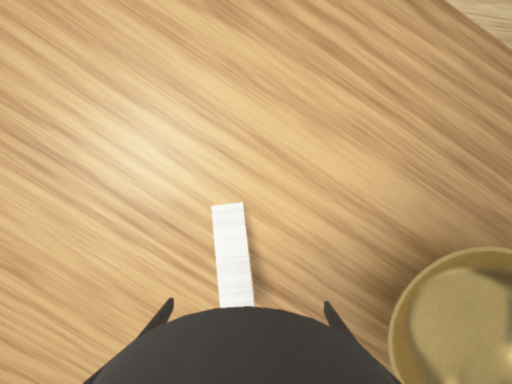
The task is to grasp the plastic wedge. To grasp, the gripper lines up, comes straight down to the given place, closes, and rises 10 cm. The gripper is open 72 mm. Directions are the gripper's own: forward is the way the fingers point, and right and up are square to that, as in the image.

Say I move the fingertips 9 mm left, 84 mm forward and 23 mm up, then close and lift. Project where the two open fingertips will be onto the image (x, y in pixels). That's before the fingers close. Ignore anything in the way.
(192, 220) and (286, 223)

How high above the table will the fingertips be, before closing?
9 mm

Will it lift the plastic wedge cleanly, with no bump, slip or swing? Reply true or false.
false

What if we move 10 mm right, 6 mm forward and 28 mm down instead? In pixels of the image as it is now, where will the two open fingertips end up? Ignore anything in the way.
(196, 351) and (337, 354)

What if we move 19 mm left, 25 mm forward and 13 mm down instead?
(152, 303) and (278, 305)

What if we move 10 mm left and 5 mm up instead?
(153, 293) and (304, 296)
